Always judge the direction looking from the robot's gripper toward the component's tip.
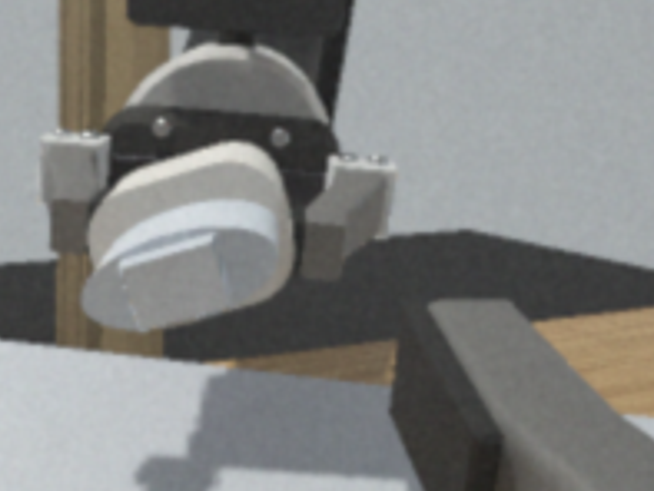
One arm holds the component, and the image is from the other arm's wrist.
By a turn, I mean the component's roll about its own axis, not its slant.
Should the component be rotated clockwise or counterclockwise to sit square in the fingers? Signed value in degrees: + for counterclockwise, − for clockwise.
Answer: 22
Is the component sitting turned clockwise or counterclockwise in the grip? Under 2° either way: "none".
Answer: clockwise
